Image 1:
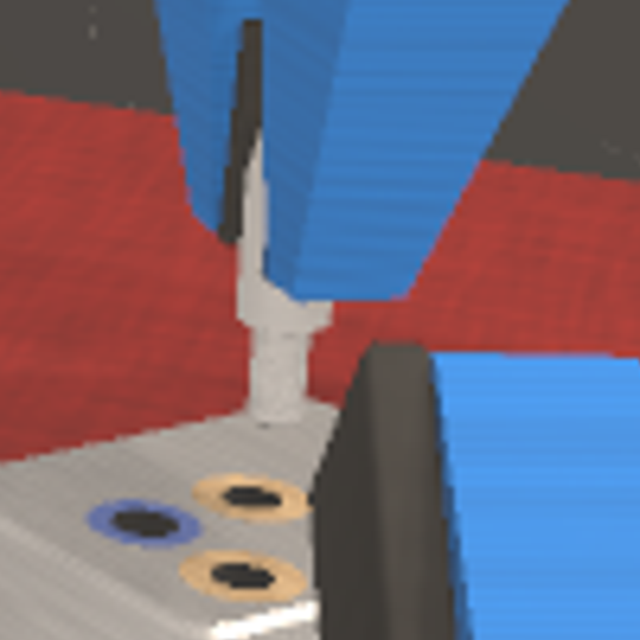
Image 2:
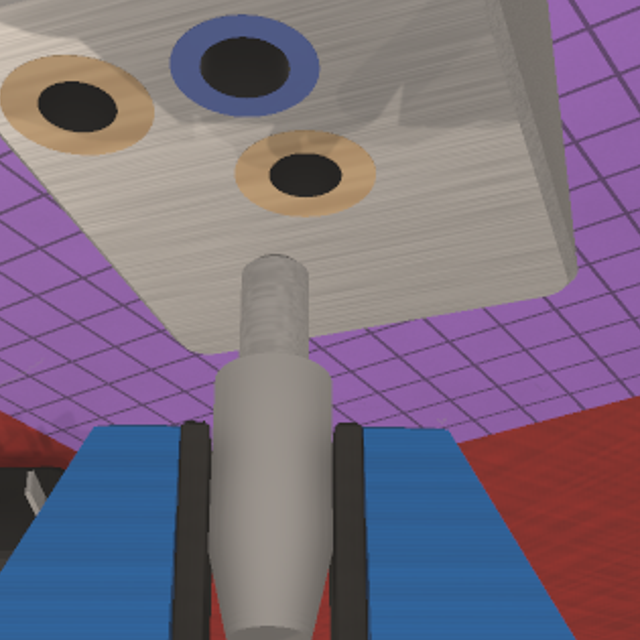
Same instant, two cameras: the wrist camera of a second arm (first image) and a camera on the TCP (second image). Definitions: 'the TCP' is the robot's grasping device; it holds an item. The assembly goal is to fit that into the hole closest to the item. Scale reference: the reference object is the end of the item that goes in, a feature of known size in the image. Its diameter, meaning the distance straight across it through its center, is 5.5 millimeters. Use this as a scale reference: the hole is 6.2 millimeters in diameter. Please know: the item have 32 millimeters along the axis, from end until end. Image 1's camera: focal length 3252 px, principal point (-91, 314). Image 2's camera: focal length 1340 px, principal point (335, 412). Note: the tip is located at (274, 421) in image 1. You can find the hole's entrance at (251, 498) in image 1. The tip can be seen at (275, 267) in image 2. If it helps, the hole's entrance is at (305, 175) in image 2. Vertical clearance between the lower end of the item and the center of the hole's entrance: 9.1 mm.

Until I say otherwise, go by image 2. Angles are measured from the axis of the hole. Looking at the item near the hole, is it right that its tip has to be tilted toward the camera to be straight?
Yes
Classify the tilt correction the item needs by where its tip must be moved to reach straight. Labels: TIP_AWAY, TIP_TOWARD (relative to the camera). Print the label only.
TIP_TOWARD
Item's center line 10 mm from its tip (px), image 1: (282, 326)
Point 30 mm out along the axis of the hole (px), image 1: (285, 211)
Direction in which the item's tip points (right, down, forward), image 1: [-0.04, 0.94, 0.35]
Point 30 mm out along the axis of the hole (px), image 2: (306, 501)
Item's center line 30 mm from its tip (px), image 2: (269, 614)
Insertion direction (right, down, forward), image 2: [-0.01, -0.89, 0.45]
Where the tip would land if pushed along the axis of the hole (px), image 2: (276, 177)
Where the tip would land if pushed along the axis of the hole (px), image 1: (264, 507)
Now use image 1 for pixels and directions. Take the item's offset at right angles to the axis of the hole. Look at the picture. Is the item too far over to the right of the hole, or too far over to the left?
right
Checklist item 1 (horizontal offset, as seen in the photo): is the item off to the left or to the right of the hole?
Right
